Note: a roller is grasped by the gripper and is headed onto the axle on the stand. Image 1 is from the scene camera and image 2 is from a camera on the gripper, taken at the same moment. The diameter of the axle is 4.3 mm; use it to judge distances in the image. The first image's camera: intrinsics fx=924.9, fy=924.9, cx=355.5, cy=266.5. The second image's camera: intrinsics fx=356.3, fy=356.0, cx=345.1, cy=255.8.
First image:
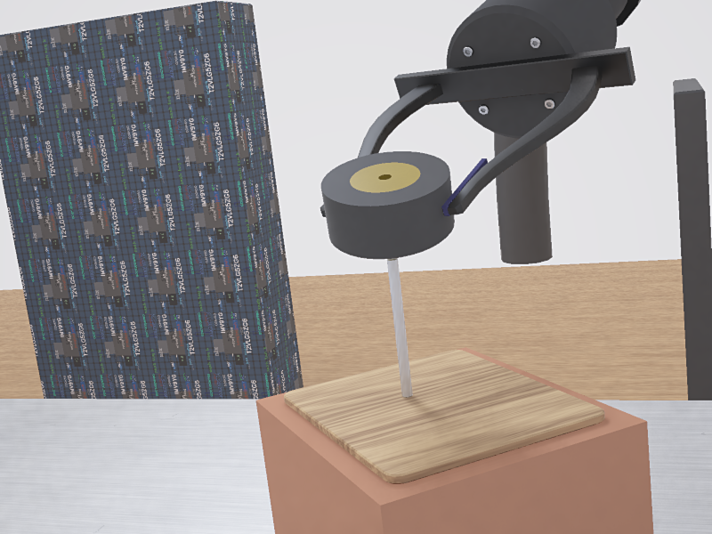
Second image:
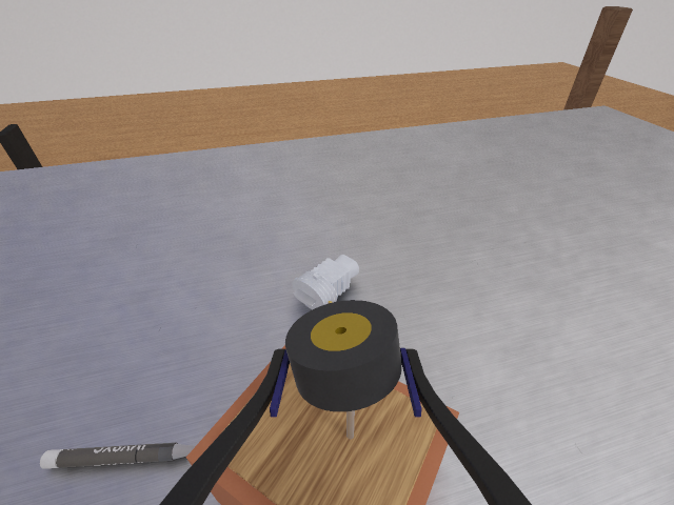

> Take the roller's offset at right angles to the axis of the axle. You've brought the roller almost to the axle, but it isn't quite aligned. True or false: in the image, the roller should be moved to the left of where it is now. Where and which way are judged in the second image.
False

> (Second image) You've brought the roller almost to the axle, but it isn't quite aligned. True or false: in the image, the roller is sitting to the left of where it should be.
True

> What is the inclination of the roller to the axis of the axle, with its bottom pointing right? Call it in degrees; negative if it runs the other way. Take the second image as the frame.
9

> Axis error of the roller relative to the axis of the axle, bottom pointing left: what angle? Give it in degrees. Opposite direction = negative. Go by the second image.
-9

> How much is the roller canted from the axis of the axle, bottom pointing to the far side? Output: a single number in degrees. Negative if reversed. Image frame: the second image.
-15

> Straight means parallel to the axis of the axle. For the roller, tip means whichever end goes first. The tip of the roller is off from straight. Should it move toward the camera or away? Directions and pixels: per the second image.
away
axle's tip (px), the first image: [392, 258]
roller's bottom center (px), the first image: [391, 229]
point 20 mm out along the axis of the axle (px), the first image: [386, 207]
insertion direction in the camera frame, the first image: [0.12, 0.97, 0.19]
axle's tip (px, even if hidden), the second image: [351, 383]
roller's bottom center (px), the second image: [348, 369]
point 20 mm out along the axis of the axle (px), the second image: [351, 359]
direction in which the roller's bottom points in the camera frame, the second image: [0.15, 0.90, 0.41]
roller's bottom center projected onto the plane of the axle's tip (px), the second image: [348, 383]
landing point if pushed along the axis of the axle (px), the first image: [394, 258]

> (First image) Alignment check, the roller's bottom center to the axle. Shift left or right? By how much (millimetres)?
1 mm left
